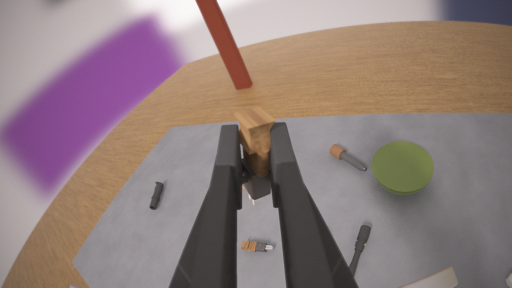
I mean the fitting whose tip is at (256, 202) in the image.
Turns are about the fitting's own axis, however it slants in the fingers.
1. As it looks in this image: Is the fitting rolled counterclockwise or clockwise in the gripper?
counterclockwise
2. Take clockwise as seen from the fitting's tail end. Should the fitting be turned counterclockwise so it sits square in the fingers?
no
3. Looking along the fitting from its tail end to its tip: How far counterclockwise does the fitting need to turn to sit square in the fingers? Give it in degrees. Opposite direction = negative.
-25
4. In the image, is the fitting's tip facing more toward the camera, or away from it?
away
